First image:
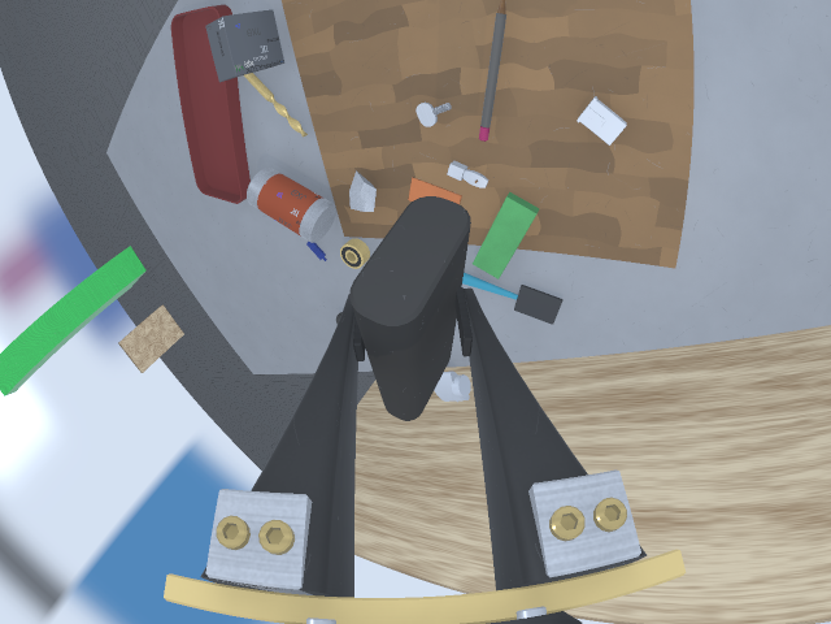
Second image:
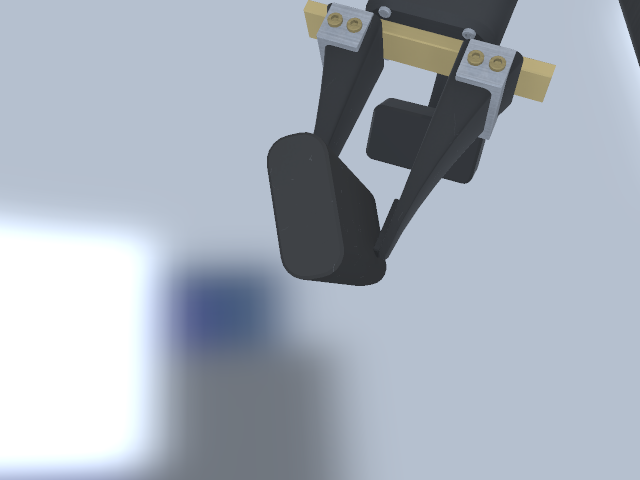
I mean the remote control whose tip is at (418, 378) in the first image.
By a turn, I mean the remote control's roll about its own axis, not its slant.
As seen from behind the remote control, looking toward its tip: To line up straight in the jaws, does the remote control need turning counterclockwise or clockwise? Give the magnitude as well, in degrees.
counterclockwise, 30 deg
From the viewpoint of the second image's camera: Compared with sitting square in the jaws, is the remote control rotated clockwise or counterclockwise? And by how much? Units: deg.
counterclockwise, 30 deg
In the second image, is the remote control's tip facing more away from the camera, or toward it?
toward
